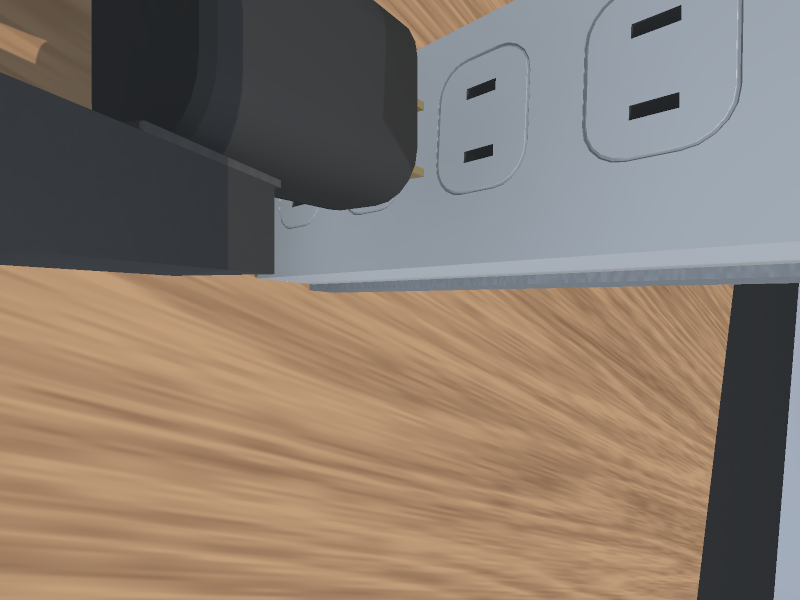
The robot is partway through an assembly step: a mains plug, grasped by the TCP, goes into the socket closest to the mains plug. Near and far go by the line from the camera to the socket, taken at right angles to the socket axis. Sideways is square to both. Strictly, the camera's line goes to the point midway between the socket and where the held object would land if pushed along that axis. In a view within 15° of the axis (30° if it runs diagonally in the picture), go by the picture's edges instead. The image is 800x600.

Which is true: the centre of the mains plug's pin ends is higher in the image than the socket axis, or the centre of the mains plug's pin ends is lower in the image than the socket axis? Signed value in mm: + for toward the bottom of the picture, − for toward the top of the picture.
8.6

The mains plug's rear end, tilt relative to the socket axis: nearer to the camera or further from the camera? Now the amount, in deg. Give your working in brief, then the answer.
If it were straight, the mains plug would be seen about 50° from end-on
It's seen about 37° from end-on
Its rear end leans 50 - 37 = 13° nearer to the camera, so its tip points further from the camera
Final answer: Nearer, 13°

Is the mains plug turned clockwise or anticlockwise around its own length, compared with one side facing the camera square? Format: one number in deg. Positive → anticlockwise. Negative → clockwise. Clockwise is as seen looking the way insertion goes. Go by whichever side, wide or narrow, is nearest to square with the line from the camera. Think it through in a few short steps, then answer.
Across its tip, its midline runs from [411, 106] to [411, 179]
Square to the camera, that would run from [426, 107] to [396, 177]
So it's rolled about 30° anticlockwise
Final answer: 30

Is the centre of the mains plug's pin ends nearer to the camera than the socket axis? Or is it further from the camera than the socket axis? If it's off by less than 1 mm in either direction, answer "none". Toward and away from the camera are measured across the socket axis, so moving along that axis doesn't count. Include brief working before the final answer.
Tip at [411, 142], socket at [479, 121]
Gap along the axis ≈ 8.9 mm
Pushed straight in, it lands at [441, 154]
Its miss has a component of 21.2 px further from the camera
Scale that way ≈ 3.52 px/mm
Offset = 21.2 / 3.52 = 6.0 mm
Final answer: Further

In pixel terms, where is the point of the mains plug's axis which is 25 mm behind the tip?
[322, 101]

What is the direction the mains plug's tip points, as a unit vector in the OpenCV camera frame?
[0.56, 0.00, 0.83]

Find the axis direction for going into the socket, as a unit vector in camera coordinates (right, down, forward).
[0.73, 0.07, 0.68]
